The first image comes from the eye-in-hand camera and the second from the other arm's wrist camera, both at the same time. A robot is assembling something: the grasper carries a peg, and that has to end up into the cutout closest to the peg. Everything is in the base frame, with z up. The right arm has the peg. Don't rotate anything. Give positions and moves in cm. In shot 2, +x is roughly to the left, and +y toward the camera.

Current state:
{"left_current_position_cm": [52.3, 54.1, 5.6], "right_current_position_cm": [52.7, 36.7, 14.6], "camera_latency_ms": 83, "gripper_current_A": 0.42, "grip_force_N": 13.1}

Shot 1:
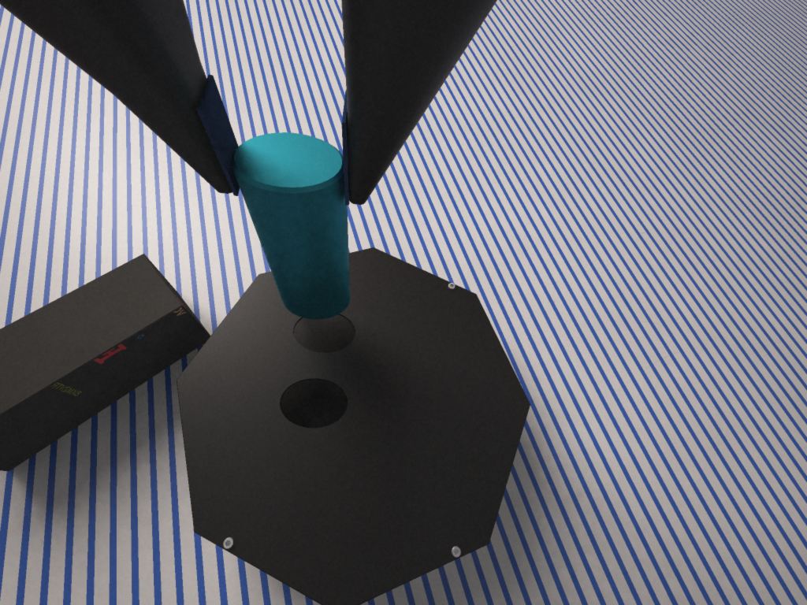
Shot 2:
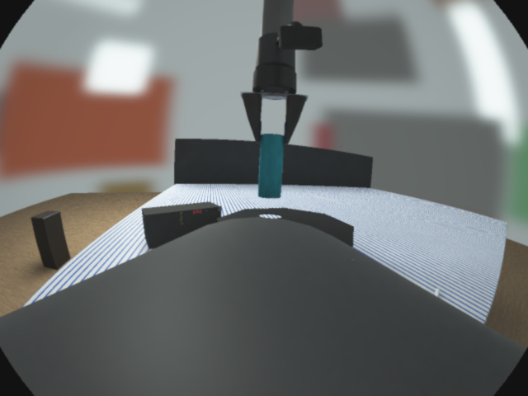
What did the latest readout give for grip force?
13.1 N
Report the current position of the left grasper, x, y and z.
[52.3, 54.1, 5.6]
